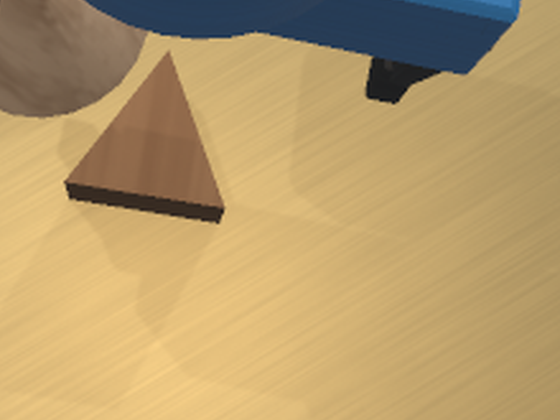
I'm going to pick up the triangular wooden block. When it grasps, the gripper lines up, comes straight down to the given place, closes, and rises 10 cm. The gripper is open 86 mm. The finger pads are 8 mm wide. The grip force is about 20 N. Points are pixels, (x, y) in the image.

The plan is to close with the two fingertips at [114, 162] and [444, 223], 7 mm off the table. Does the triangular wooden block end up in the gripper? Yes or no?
No
